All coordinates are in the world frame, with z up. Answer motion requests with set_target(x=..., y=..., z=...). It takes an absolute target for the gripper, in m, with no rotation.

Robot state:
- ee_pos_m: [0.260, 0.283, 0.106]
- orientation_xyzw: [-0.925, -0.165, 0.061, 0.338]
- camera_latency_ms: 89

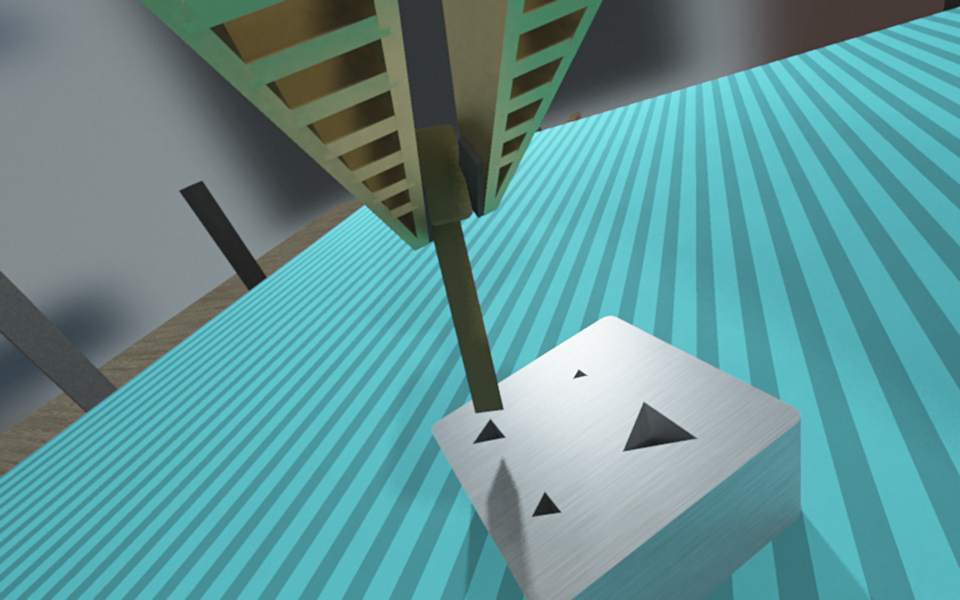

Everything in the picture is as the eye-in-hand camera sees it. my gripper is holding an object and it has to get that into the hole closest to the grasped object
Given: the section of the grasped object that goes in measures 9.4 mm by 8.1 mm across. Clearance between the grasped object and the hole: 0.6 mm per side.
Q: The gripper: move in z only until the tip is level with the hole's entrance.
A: set_target(x=0.260, y=0.283, z=0.096)
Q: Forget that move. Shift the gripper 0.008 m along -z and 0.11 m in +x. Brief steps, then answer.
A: Now at [0.260, 0.283, 0.106]
Move by [0.110, 0.000, -0.008]
x: 0.260 + 0.110 = 0.370
y: 0.283 + 0.000 = 0.283
z: 0.106 - 0.008 = 0.098
Final answer: set_target(x=0.370, y=0.283, z=0.098)
